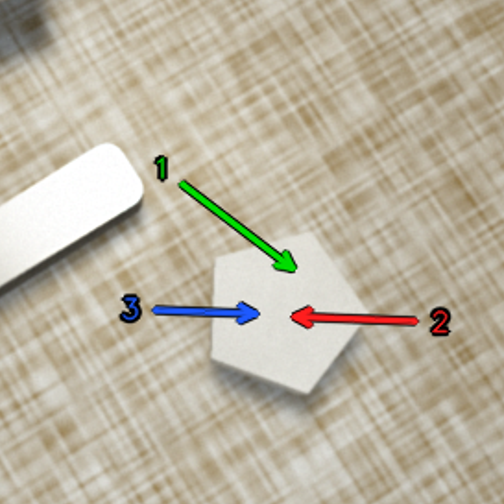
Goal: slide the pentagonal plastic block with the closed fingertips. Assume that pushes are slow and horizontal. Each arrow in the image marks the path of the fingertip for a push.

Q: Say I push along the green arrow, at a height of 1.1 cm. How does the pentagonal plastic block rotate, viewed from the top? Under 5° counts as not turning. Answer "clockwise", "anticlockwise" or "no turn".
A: clockwise

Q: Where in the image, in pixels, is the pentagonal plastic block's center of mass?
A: (279, 314)

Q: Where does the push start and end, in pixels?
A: From (182, 184) to (292, 268)
